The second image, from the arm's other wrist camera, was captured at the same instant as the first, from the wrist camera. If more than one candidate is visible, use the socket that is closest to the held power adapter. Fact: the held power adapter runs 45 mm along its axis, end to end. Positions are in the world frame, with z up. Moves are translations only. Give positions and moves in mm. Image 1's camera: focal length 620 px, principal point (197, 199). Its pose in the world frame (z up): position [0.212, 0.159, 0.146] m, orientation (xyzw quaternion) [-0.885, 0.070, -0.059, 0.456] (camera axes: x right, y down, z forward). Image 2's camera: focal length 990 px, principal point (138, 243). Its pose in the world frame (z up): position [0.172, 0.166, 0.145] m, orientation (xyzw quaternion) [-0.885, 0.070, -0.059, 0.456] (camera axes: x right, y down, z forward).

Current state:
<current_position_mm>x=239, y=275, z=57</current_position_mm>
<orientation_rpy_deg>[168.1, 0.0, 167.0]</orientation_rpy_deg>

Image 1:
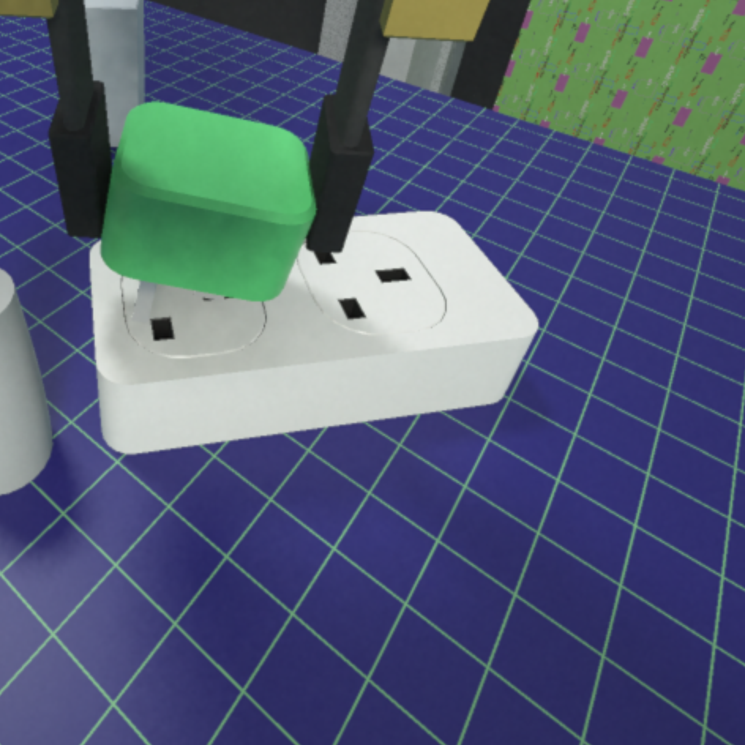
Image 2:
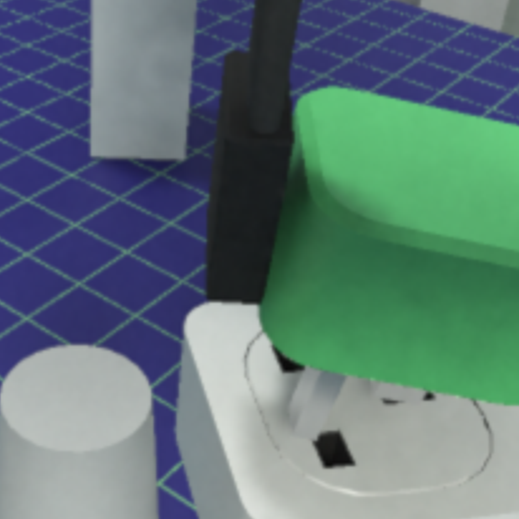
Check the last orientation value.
[168.1, 0.0, 167.0]
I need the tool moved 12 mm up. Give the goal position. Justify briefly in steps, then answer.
Now at x=239, y=275, z=57
Move by x=0, y=0, z=12
x: 239 + 0 = 239
y: 275 + 0 = 275
z: 57 + 12 = 69
=> x=239, y=275, z=69
